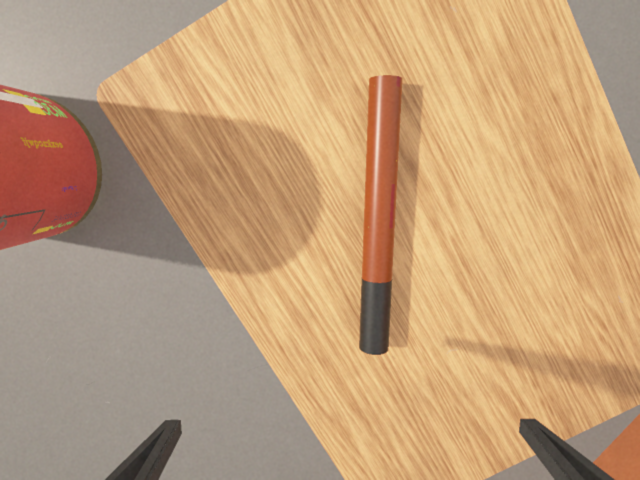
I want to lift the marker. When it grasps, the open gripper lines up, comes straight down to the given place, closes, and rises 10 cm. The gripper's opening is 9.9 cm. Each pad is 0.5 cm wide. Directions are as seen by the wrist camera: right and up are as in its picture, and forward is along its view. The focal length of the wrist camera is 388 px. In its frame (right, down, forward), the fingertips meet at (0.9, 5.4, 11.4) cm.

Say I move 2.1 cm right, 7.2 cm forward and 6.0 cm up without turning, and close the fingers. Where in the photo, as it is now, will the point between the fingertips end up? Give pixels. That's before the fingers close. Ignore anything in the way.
(382, 228)

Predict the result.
The fingers miss it, and close on air.

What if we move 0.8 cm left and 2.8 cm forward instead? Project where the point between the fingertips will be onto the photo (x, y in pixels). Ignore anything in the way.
(322, 389)

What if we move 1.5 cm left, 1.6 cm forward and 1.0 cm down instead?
(303, 431)

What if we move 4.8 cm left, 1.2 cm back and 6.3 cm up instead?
(170, 207)

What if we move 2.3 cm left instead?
(272, 425)

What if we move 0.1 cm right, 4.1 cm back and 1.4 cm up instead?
(375, 453)

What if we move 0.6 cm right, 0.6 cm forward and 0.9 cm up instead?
(368, 386)

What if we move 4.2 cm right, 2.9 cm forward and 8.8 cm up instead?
(457, 150)
